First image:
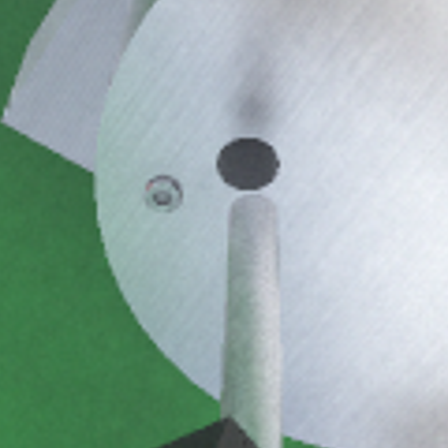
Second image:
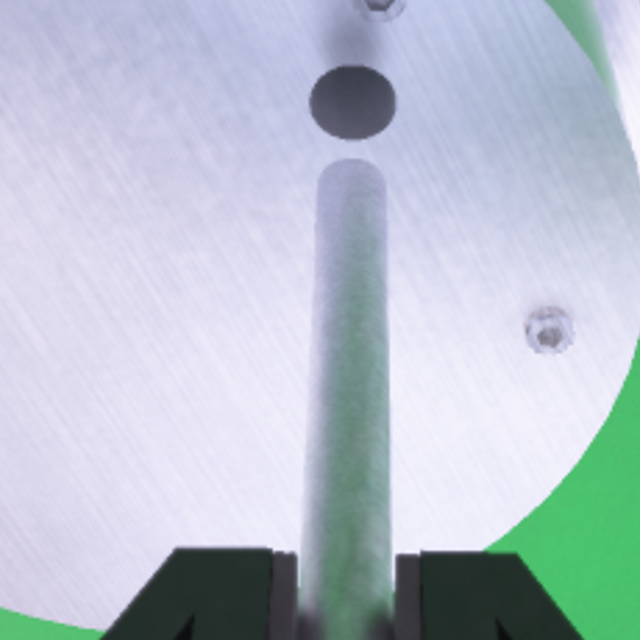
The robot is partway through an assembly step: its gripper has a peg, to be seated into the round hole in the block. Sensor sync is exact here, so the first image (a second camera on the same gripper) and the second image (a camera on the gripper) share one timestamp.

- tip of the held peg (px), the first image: [253, 215]
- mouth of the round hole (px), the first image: [248, 164]
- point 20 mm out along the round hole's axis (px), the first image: [245, 272]
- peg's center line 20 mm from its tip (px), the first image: [252, 338]
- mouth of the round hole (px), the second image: [353, 103]
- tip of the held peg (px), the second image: [351, 187]
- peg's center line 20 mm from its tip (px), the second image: [349, 364]
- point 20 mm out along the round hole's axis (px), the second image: [351, 254]
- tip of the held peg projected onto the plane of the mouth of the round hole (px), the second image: [352, 111]
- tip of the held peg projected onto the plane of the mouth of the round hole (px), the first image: [254, 161]
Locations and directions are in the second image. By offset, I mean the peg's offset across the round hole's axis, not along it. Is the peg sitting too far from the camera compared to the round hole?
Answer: Yes
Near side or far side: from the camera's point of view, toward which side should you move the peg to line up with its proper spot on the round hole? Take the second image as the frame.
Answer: Near side
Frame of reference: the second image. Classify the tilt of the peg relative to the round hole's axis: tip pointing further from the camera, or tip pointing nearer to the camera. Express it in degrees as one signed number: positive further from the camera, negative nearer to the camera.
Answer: 0
